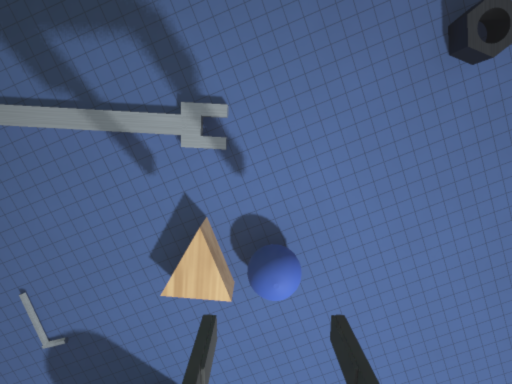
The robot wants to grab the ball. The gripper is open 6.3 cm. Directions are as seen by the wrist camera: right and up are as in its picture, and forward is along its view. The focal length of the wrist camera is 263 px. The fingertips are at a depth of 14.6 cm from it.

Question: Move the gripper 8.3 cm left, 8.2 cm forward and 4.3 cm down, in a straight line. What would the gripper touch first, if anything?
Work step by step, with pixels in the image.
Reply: Path of the gripper's tip: [273, 326] to [171, 327]
Height above the table: 10.6 cm to 3.3 cm
Nothing is in the way.
Answer: Nothing

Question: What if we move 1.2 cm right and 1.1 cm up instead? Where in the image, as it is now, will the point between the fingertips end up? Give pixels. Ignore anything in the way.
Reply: [294, 306]

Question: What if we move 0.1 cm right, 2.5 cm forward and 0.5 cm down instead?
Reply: [272, 315]
